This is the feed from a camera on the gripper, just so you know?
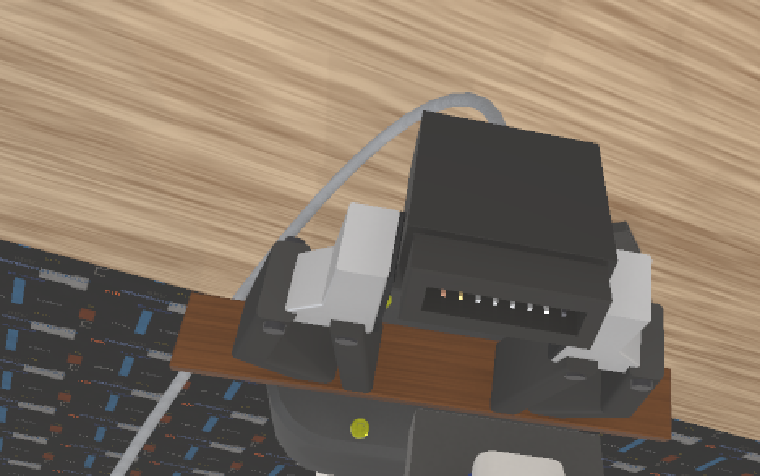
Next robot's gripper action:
It's lined up and straight, so push it straight in.

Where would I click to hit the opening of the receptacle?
[504, 311]

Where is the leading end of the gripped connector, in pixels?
[504, 431]

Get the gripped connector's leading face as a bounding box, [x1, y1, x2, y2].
[409, 406, 599, 455]

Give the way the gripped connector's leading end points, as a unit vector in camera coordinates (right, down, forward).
[0.00, -0.57, 0.82]

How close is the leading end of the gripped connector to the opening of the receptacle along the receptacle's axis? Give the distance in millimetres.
22.8 mm

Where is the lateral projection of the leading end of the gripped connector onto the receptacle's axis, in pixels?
[504, 431]

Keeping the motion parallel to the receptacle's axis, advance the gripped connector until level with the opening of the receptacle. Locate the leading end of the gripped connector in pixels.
[504, 311]
